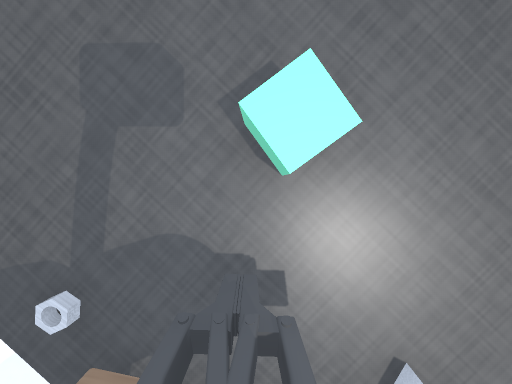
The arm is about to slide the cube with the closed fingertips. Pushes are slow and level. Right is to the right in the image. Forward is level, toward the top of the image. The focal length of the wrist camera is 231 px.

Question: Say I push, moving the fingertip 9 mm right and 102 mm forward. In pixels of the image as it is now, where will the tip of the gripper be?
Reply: [257, 95]

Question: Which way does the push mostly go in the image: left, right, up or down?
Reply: up

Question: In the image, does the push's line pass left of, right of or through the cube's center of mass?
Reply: Left of it

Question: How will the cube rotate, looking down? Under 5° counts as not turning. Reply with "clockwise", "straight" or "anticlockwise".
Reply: clockwise

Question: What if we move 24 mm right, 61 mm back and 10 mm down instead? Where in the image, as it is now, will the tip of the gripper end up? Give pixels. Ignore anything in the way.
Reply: [283, 377]

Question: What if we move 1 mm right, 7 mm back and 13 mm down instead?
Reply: [245, 287]

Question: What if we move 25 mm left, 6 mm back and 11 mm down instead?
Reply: [201, 285]

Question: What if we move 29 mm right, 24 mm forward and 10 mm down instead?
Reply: [292, 237]
